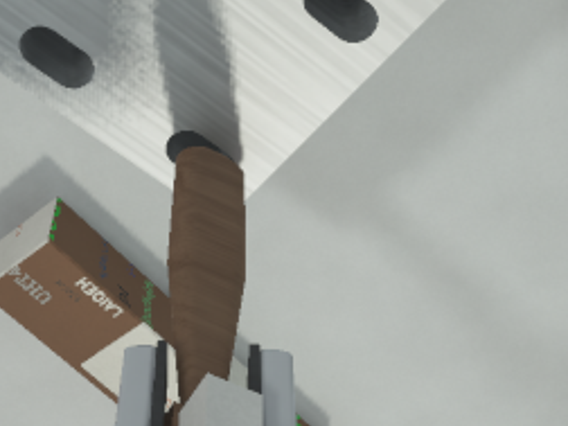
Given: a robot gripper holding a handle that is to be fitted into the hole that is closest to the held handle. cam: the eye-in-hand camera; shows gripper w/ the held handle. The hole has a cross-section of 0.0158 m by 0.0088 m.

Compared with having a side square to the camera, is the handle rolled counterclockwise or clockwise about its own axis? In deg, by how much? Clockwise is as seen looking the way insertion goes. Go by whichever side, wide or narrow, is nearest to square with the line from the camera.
Clockwise, 25.6°

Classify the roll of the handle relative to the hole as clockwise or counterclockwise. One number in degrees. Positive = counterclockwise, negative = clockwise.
11.5

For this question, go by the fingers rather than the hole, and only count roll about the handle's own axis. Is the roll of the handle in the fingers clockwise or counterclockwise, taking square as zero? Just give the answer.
Clockwise

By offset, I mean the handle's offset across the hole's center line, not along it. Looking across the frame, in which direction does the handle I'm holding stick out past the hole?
To the right.

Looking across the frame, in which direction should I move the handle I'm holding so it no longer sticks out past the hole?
To the left.

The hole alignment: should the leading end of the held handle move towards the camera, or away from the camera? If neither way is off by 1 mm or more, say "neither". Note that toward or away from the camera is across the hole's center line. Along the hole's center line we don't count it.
neither
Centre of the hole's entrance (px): [200, 158]
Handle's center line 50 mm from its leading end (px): [204, 314]
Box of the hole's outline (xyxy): [165, 130, 235, 186]
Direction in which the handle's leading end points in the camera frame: [0.03, -0.60, 0.80]

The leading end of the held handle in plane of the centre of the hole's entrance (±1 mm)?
Yes
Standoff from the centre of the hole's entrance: 0.2 mm
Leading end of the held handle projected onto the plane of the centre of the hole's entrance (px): [210, 159]
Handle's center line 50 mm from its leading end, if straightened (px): [204, 314]
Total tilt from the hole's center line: 0.0°
